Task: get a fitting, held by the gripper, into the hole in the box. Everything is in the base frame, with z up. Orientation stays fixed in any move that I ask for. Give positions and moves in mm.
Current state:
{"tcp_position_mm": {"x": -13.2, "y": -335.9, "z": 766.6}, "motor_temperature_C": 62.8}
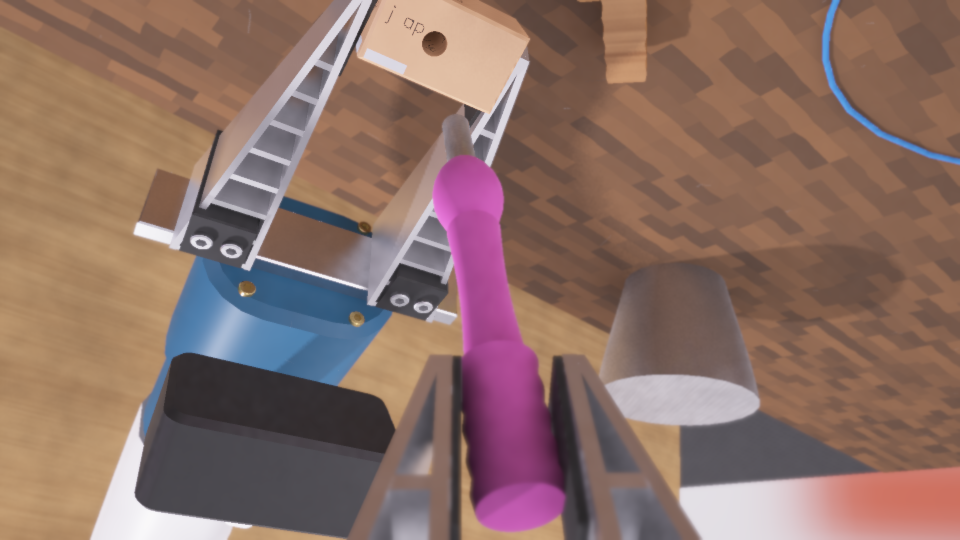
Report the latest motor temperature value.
62.8 C
